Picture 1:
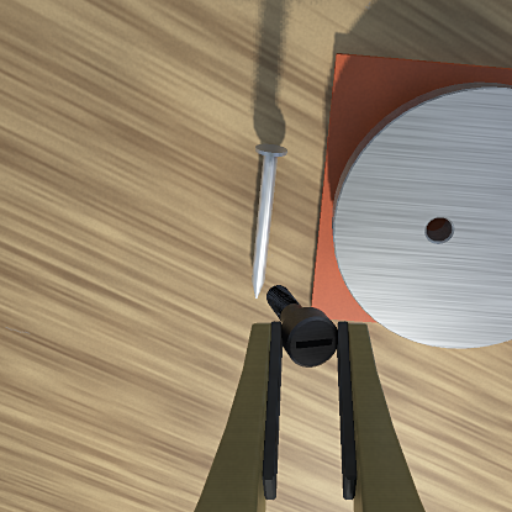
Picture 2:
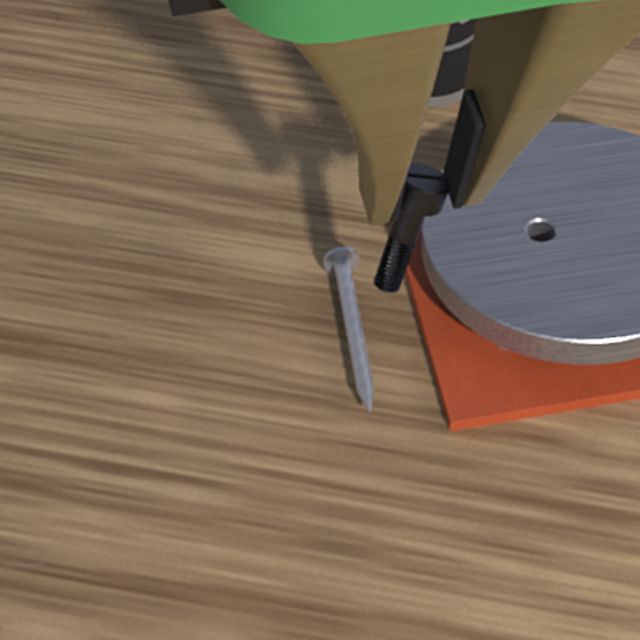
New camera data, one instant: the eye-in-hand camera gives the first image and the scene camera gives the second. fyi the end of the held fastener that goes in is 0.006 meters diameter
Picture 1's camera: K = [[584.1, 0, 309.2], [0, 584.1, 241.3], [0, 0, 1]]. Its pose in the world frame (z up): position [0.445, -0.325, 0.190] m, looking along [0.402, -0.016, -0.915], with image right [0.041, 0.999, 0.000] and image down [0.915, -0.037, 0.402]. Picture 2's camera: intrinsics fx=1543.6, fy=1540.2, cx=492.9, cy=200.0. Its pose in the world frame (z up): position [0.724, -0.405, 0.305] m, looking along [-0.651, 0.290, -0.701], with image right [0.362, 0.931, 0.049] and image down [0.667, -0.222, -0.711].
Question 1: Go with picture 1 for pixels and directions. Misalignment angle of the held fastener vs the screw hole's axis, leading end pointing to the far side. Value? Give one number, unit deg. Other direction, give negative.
4

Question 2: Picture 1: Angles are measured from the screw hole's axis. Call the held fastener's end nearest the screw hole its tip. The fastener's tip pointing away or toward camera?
away

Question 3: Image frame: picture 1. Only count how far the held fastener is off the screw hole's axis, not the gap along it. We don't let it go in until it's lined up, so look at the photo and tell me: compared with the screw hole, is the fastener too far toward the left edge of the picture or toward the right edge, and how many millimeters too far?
Toward the left edge, 42.6 mm

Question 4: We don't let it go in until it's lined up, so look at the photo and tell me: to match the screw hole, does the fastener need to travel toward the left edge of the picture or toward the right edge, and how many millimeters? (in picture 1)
Toward the right edge, 42.6 mm

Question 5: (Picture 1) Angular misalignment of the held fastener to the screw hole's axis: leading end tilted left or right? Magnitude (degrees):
Left, 20 degrees

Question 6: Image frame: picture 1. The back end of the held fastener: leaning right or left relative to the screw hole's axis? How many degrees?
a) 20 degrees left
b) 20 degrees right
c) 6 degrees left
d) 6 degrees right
b

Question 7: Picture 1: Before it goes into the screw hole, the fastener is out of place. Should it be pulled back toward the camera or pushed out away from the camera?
Pulled back

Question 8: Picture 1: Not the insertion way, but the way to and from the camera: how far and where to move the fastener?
5.9 mm closer to the camera
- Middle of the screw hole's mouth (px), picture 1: (439, 230)
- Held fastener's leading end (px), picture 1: (277, 295)
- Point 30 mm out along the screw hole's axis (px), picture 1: (469, 286)
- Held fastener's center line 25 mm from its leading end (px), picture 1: (309, 337)
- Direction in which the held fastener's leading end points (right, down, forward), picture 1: [-0.32, -0.26, 0.91]
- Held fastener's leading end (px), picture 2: (386, 285)
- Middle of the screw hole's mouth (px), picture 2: (541, 230)
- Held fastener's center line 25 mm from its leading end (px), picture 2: (419, 188)
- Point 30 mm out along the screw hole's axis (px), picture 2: (550, 132)
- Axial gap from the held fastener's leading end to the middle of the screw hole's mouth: 8.7 mm
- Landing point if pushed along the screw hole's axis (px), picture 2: (386, 312)
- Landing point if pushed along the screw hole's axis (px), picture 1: (279, 279)

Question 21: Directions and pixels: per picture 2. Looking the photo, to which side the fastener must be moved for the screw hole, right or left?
Right
